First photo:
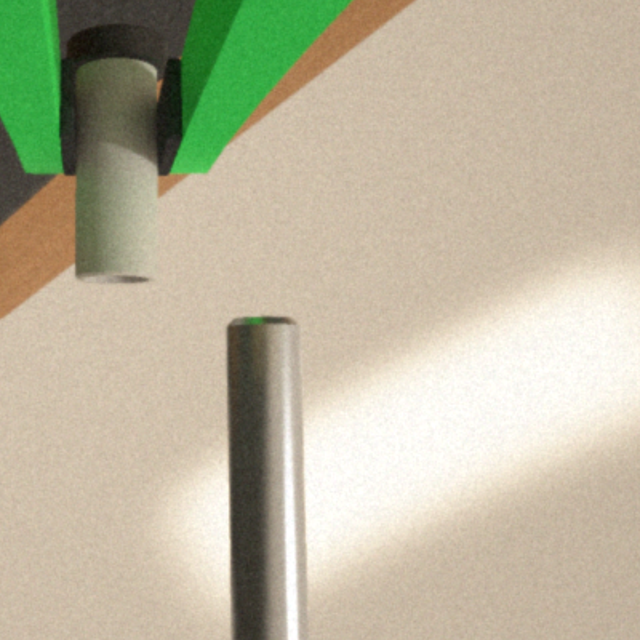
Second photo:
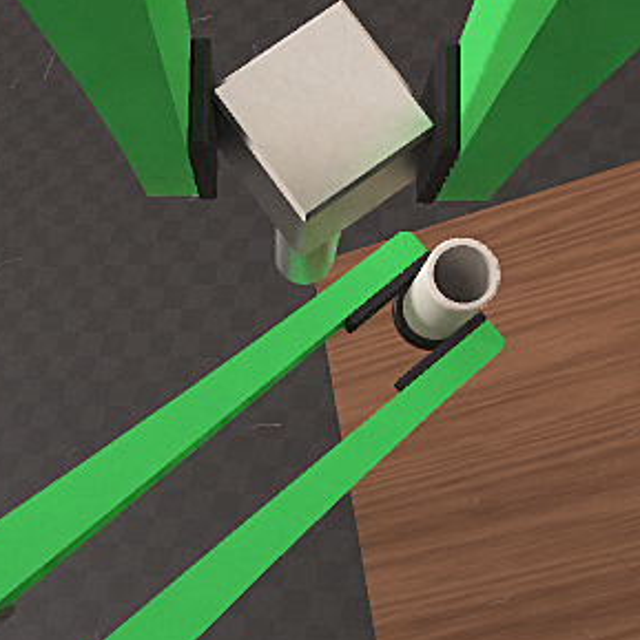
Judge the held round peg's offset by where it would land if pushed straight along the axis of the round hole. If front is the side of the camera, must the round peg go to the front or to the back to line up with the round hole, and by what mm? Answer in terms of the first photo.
To the back, 16.0 mm.

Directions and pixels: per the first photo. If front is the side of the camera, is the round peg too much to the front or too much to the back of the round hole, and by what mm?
Too much to the front, 16.0 mm.

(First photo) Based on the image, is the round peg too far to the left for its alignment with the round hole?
No

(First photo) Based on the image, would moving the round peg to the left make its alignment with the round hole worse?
No

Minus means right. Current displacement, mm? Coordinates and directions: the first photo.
-18.5 mm
